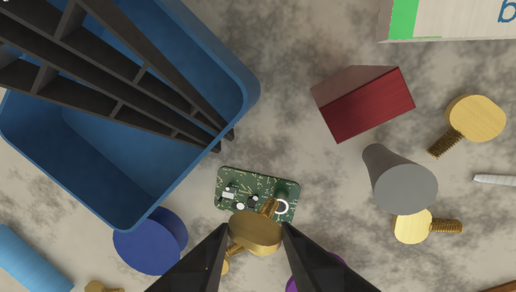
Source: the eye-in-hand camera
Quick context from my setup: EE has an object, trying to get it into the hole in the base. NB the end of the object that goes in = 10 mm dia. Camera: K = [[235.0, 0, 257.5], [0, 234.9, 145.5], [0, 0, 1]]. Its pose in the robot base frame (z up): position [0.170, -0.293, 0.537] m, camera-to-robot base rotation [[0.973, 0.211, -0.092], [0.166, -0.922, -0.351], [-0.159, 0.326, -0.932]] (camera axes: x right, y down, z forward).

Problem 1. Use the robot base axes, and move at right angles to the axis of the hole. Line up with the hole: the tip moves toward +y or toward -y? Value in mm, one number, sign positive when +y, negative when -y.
-7
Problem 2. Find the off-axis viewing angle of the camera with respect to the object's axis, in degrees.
37°
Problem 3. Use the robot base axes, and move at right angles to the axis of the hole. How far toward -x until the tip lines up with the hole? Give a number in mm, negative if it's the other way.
-6
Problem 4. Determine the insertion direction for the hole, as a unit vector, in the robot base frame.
[0.00, 0.00, -1.00]
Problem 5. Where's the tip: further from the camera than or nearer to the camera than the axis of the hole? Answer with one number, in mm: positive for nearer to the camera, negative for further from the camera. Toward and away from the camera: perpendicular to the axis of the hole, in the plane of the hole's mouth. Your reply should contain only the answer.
+7
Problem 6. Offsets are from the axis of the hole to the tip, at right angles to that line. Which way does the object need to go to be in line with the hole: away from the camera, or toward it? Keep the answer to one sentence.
It needs to go away from the camera.
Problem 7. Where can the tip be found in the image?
(272, 202)
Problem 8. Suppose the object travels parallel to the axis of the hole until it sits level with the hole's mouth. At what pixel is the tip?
(273, 197)
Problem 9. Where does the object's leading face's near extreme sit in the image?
(273, 196)
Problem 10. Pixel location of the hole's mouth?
(279, 206)
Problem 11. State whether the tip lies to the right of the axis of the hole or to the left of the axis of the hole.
left
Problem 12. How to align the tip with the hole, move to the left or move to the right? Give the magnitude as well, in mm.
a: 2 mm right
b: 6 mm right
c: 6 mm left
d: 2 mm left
b
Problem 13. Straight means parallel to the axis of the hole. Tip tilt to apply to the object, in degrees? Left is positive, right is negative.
+13°
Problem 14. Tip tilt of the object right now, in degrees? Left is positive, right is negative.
-13°
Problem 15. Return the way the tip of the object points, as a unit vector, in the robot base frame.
[0.22, 0.04, -0.97]
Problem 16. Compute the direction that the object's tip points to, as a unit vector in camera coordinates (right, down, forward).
[0.38, -0.31, 0.87]
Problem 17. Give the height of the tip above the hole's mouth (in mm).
7 mm
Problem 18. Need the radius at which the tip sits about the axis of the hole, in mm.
9 mm
